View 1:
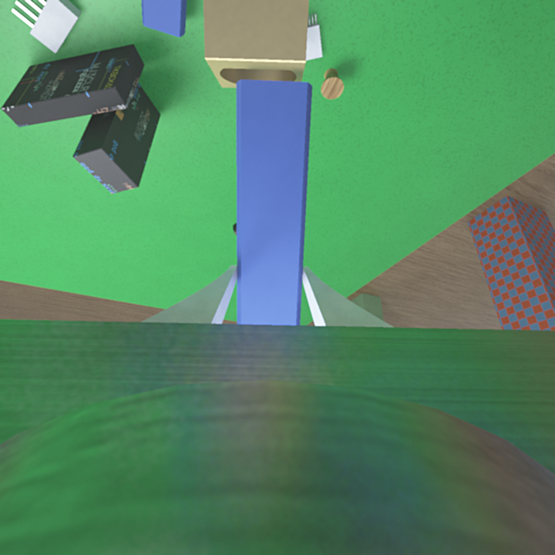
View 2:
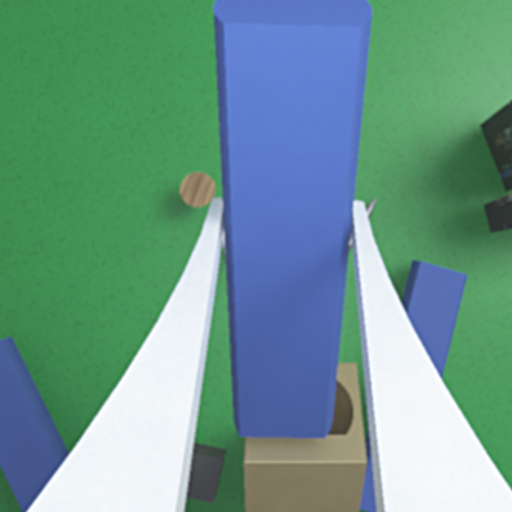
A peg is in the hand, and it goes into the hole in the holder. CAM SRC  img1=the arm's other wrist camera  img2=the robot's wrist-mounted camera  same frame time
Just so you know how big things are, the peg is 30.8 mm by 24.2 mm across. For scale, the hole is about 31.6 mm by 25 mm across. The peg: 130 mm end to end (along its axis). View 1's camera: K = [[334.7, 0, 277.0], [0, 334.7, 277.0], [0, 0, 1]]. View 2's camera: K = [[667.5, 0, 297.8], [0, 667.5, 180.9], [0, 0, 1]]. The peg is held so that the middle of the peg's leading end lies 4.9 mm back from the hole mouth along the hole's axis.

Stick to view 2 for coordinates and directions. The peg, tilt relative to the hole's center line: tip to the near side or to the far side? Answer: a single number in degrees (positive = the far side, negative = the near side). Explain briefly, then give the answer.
If it were straight, the peg would be seen about 34° from end-on
It's seen about 35° from end-on
Its back end leans 35 - 34 = 1° to the far side, so its tip points to the near side
Final answer: -1

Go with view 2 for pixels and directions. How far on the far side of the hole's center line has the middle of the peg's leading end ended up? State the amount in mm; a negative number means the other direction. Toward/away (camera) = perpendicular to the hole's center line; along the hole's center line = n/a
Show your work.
View 2: tip at (283, 412), hole at (304, 408)
View 1: tip at (274, 87), hole at (258, 76)
Let g be the gap along the axis, d the offset away from view 2's camera, and s the offset to the right in view 2
s ≈ -6.6 mm
In view 2 it looks -1.3 mm out along the axis: 0.57 g + 0.82 d + 0.02 s = -1.3
In view 1 it looks 3.4 mm out along the axis: 0.96 g + 0.26 d = 3.4
Solving: g = 4.8 mm, d = -4.8 mm
Final answer: -4.8

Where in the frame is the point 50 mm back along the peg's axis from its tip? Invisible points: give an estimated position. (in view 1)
(271, 212)

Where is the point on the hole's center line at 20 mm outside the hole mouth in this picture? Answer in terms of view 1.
(257, 128)

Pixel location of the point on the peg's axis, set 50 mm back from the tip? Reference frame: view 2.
(285, 297)

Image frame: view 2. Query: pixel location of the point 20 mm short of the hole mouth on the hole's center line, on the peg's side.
(306, 368)

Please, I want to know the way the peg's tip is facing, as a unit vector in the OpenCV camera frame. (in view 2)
[-0.03, 0.81, 0.59]

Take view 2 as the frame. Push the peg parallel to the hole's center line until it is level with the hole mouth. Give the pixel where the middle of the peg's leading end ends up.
(282, 421)

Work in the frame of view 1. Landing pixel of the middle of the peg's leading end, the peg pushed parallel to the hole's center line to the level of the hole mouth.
(274, 73)

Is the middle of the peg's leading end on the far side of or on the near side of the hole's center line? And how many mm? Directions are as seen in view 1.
Near side, 4.8 mm

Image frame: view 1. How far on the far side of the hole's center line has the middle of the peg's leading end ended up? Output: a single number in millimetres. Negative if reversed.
-4.8

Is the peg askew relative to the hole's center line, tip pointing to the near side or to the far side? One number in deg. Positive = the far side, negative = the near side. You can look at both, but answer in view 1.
-1
